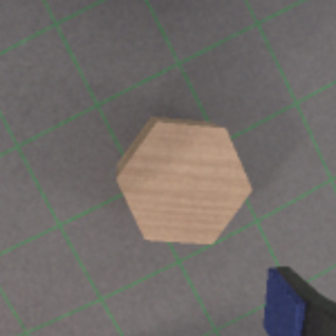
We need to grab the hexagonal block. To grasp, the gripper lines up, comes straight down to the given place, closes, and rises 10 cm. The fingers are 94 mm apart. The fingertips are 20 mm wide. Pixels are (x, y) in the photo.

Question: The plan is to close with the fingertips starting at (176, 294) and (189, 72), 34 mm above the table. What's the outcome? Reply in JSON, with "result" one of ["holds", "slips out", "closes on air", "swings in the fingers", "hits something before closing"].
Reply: {"result": "holds"}
